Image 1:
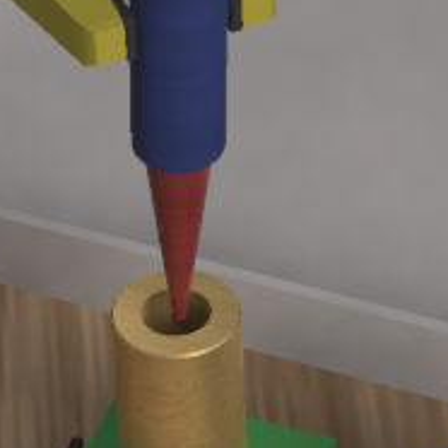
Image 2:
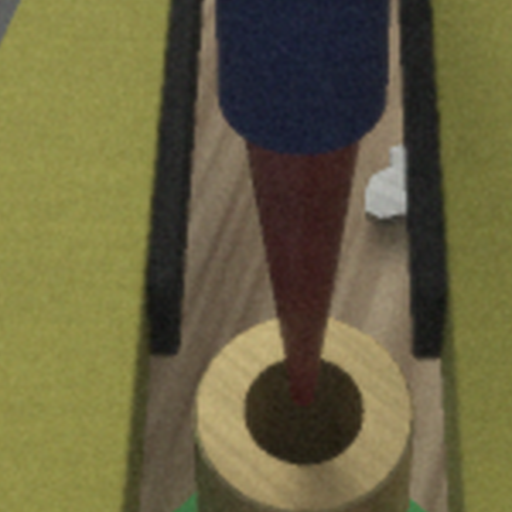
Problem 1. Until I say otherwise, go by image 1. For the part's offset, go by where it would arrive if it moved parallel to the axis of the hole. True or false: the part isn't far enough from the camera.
True
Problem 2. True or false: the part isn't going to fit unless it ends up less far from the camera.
False
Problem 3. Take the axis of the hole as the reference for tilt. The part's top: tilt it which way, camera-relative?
Away from the camera.
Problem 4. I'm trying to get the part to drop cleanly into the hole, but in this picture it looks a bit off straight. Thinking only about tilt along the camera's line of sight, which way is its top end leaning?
Toward the camera
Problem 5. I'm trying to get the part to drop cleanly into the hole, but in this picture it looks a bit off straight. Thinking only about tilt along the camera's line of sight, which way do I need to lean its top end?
Away from the camera
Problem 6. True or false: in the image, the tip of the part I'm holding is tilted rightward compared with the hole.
False
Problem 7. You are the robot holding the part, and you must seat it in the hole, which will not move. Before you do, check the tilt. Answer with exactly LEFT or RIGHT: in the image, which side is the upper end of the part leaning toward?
RIGHT
